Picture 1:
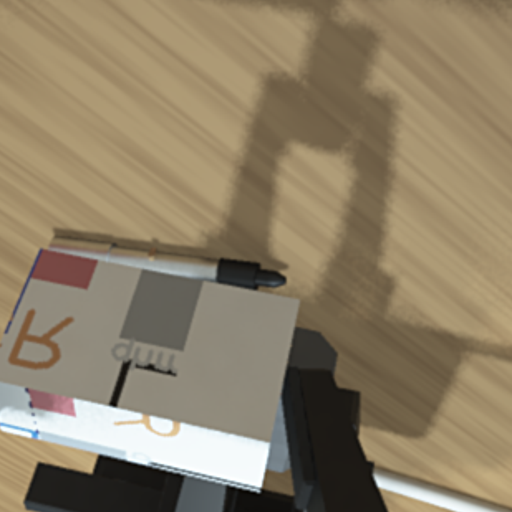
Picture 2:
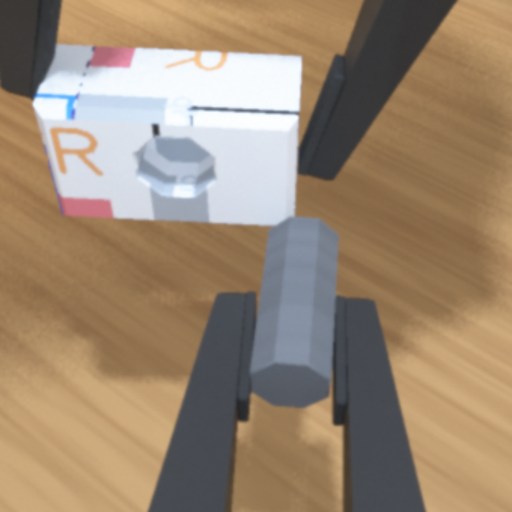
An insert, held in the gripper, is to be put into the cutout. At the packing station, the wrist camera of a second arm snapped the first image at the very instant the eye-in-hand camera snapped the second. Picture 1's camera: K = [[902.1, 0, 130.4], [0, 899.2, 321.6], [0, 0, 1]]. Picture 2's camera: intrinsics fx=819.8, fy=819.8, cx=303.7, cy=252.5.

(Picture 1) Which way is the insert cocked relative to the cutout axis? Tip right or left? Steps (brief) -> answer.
Tip at (299, 356)
30 mm back along its center line: (275, 438)
If it were straight, that would be at (281, 436)
The difference has a component of 6.0 px left
At about 5.08 px/mm, that's 6.0 / 5.08 = 1.2 mm
Its back end leans asin(1.2 / 30) = 2° that way, so its tip points right
Answer: right

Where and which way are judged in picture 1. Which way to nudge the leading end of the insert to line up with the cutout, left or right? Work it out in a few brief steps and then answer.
Tip at (299, 356), cutout at (150, 407)
Gap along the axis ≈ 0.4 mm
Pushed straight in, it lands at (299, 355)
Its miss has a component of 143.1 px right
Scale that way ≈ 5.95 px/mm
Offset = 143.1 / 5.95 = 24.1 mm
Answer: left

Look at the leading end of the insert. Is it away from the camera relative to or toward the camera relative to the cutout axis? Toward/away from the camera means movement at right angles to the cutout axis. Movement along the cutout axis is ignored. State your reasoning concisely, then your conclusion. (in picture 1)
Picture 1: tip at (299, 356), cutout at (150, 407)
Picture 2: tip at (303, 240), cutout at (175, 167)
Let g be the gap along the axis, d the offset away from picture 1's camera, and s the offset to the right in picture 1
s ≈ 24.1 mm
In picture 1 it looks -8.0 mm out along the axis: 0.48 g - 0.86 d + 0.14 s = -8.0
In picture 2 it looks 8.3 mm out along the axis: 0.69 g + 0.72 d - 0.07 s = 8.3
Solving: g = 0.4 mm, d = 13.5 mm
Answer: away
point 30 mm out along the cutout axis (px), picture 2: (147, 308)
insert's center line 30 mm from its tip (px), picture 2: (290, 376)
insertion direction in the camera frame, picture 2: [0.03, -0.75, 0.66]
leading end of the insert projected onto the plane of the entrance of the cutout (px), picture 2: (303, 238)

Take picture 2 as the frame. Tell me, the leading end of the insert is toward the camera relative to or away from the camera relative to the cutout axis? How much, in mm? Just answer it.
away, 14.1 mm

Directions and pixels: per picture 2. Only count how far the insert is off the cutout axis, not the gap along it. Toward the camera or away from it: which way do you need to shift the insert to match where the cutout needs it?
Toward

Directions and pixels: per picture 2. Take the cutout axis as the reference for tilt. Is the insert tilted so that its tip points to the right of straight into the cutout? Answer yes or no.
yes

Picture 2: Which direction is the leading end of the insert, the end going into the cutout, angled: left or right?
right
